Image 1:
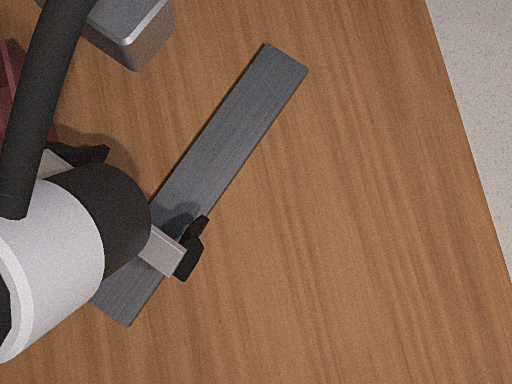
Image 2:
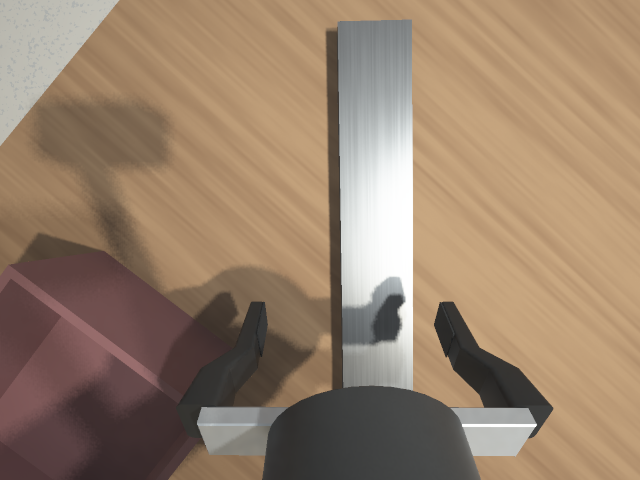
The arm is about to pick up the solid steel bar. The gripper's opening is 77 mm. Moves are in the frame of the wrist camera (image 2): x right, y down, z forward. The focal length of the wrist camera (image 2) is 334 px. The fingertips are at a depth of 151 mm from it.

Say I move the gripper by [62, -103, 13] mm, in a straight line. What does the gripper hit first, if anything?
Nothing
